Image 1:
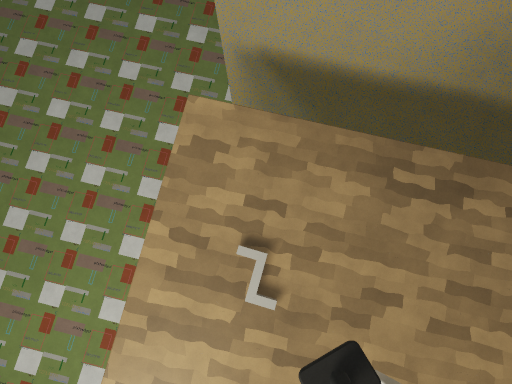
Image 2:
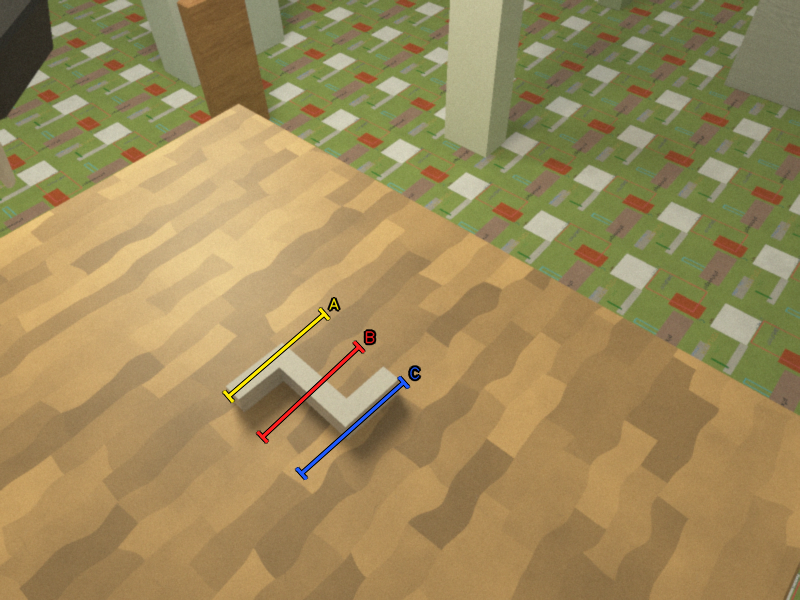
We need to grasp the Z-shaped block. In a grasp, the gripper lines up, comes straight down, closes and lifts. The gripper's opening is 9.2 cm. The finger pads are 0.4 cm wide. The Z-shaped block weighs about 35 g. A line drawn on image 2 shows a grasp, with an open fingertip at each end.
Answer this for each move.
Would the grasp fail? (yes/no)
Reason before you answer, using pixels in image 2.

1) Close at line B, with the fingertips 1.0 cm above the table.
Open fingertips: [262, 437] and [358, 347]
Way in: clear.
The fingers overlap it by 0.8 cm from their tips.
Width at the pads: 1.4 cm
Once gripped, the pads press on it head-on.
Weight: about 35 g
Center of mass: [313, 389], 0.0 cm horizontally from the middle of where it's gripped
The pads can hold that.
Answer: no
